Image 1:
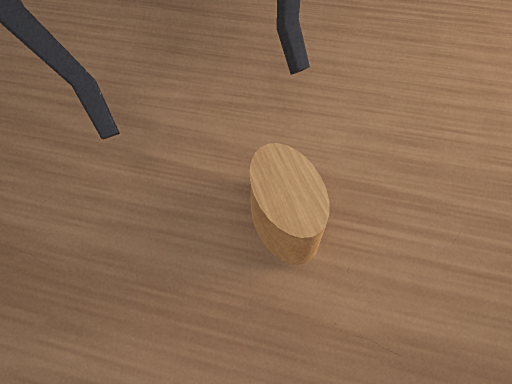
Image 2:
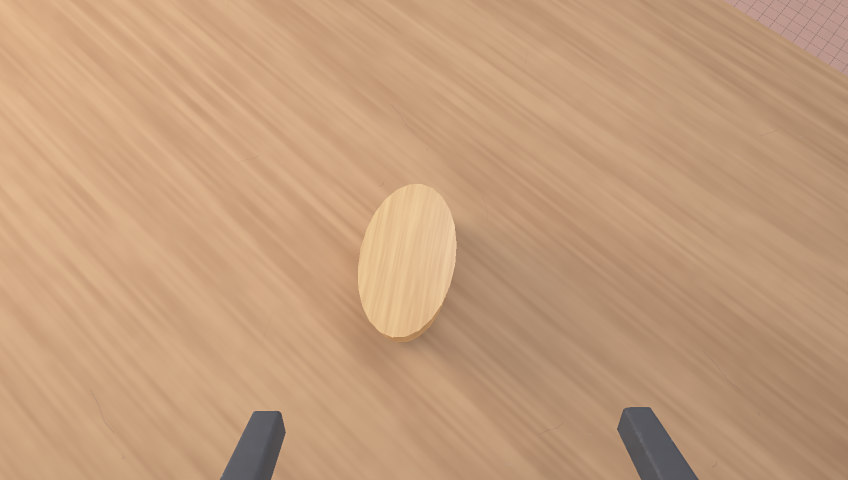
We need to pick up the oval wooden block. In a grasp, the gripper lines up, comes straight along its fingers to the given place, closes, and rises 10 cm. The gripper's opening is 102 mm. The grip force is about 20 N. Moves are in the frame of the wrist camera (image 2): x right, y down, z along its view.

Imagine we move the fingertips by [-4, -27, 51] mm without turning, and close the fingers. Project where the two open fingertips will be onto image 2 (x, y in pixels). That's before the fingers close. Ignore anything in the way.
[313, 307] and [555, 305]

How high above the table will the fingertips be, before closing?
10 mm

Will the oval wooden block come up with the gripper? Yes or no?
Yes
